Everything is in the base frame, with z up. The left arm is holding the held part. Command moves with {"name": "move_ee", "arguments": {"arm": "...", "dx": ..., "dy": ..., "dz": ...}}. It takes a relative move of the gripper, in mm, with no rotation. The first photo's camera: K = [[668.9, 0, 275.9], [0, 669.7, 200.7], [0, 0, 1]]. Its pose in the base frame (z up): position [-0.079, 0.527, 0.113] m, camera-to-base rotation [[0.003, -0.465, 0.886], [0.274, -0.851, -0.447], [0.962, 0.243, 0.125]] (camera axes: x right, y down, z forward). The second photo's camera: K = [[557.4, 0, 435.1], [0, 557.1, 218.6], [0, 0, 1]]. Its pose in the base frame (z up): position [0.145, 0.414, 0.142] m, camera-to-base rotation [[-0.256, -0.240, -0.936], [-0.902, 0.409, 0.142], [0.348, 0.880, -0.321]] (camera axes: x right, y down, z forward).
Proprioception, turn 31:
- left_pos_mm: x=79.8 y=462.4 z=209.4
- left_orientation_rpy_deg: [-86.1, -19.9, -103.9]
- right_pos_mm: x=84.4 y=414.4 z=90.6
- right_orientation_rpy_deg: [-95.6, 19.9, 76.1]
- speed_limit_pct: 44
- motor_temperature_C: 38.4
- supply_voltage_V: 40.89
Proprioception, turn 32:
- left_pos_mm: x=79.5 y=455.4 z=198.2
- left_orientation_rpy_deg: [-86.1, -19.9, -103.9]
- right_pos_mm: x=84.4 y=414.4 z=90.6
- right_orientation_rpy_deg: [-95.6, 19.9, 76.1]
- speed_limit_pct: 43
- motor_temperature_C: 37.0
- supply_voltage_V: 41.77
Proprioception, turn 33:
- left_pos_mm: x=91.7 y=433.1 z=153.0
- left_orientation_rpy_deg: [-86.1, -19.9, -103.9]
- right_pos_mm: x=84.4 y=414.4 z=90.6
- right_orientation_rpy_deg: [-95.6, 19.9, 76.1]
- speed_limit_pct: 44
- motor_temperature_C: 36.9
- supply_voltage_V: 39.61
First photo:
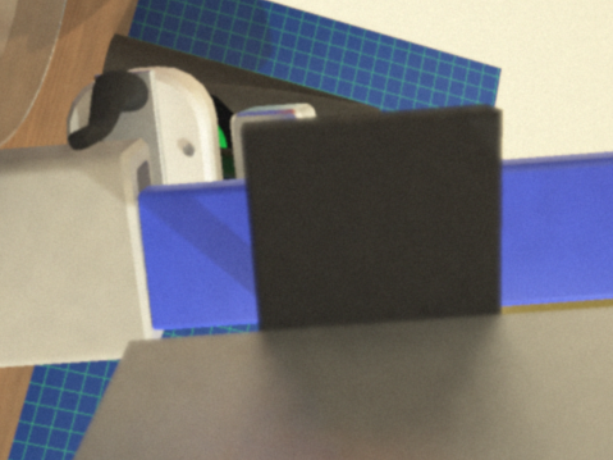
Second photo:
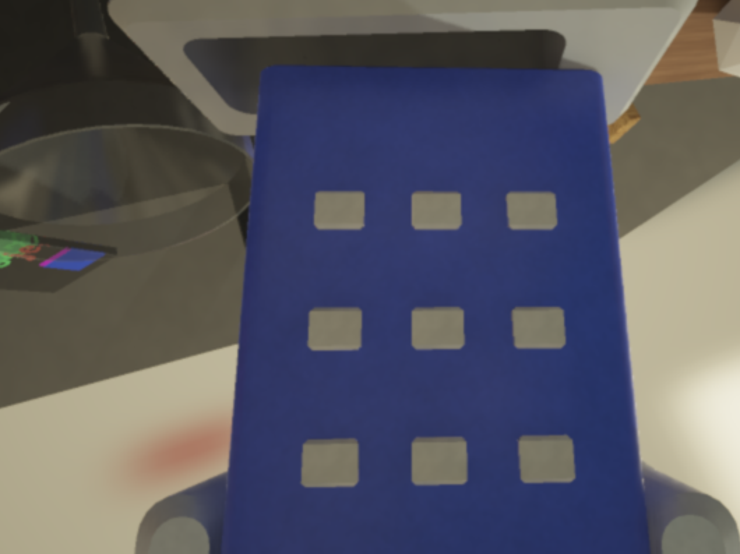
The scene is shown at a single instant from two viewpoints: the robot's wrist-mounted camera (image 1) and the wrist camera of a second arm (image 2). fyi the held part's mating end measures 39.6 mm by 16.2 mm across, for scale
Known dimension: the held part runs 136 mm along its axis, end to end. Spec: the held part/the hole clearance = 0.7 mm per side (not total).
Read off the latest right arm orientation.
[-95.6, 19.9, 76.1]
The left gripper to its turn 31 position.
{"name": "move_ee", "arguments": {"arm": "left", "dx": -11.9, "dy": 29.3, "dz": 56.4}}
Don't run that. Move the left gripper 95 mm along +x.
{"name": "move_ee", "arguments": {"arm": "left", "dx": 95.0, "dy": 0.0, "dz": 0.0}}
